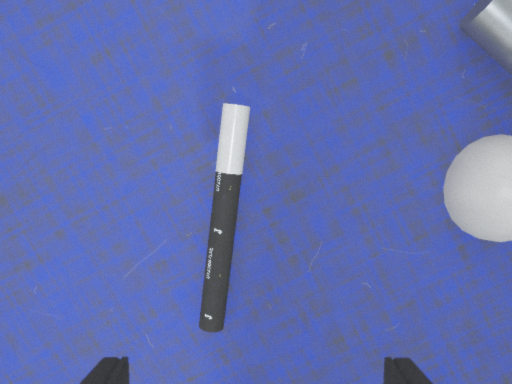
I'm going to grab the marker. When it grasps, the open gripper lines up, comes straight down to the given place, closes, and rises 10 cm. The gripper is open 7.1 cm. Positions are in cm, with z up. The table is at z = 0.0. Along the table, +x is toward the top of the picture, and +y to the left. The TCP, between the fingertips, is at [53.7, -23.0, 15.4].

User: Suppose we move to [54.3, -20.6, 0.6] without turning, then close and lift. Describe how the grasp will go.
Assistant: It's held firmly, and lifts cleanly.
